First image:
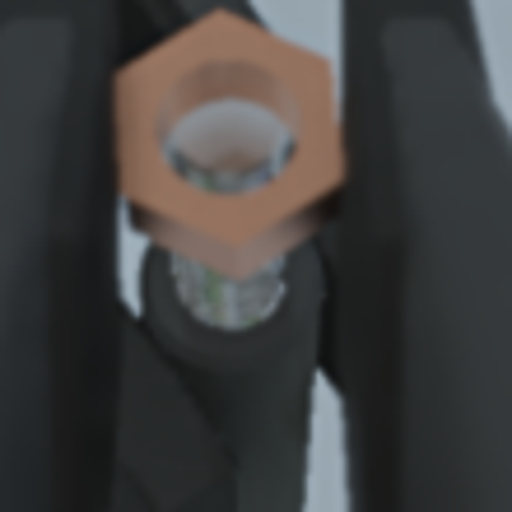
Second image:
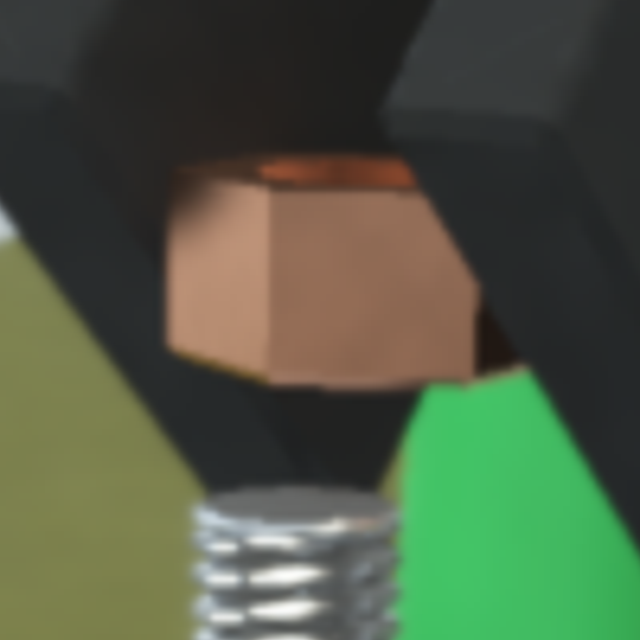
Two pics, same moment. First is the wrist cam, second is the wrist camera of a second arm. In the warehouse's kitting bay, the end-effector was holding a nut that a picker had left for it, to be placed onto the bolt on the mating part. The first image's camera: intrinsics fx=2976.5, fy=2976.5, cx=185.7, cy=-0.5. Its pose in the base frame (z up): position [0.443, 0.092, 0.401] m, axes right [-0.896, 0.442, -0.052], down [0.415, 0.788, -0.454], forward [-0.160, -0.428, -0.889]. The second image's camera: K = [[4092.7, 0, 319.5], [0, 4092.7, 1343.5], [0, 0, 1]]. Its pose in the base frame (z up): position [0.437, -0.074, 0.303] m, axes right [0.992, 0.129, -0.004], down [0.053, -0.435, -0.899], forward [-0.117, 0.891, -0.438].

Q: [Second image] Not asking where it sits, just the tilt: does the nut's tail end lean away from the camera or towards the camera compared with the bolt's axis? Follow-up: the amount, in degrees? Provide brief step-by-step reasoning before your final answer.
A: If it were straight, the nut would be seen about 81° from end-on
It's seen about 82° from end-on
Its tail end leans 82 - 81 = 1° away from the camera, so its leading end points towards the camera
Answer: Away, 1°

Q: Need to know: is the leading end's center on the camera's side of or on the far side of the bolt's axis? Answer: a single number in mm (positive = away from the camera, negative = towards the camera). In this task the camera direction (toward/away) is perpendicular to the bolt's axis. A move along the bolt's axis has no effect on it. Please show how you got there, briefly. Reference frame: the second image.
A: The second image: leading end at (367, 361), bolt at (297, 505)
The first image: leading end at (230, 166), bolt at (227, 118)
Let g be the gap along the axis, d the offset away from the second image's camera, and s the offset to the right in the second image
s ≈ 1.9 mm
In the second image it looks 4.0 mm out along the axis: 0.98 g + 0.18 d = 4.0
In the first image it looks -2.2 mm out along the axis: 0.37 g - 0.78 d - 0.51 s = -2.2
Solving: g = 3.5 mm, d = 3.2 mm
Answer: 3.2
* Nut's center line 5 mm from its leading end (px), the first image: (228, 127)
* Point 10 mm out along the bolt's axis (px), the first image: (226, 34)
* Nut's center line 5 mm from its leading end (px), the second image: (372, 177)
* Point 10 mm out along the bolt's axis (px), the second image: (297, 130)
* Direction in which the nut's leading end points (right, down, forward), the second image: [-0.02, 0.93, 0.37]
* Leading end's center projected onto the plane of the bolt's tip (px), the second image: (366, 484)
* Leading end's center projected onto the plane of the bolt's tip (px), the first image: (230, 192)
